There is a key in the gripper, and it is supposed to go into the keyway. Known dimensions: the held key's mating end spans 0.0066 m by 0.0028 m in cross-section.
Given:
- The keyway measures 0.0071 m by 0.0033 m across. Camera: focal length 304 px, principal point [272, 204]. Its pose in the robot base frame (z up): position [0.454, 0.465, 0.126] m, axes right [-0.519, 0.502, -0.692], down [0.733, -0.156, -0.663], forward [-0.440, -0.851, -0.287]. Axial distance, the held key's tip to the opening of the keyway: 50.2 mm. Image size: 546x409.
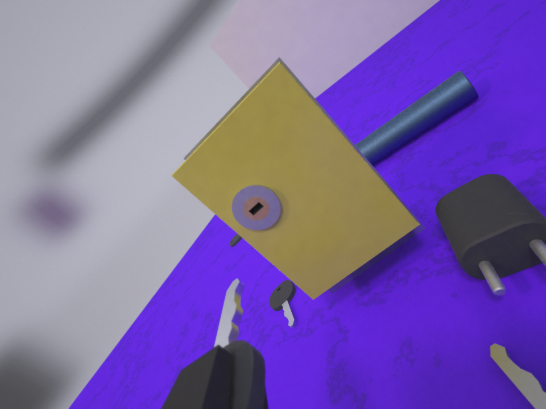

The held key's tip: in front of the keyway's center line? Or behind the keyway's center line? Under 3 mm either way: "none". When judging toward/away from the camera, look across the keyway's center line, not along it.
behind
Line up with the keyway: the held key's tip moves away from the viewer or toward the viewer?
toward
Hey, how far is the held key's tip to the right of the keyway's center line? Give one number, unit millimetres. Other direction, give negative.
-2.4
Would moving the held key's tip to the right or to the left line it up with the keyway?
right
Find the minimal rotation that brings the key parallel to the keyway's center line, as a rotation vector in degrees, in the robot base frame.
[0, 0, 0]
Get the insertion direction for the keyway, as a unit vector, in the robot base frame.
[-0.71, -0.71, 0.00]
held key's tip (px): [237, 282]
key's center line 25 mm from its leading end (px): [226, 344]
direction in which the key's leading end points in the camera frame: [0.01, -0.41, 0.91]
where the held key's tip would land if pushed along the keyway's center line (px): [250, 215]
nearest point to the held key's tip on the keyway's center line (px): [246, 273]
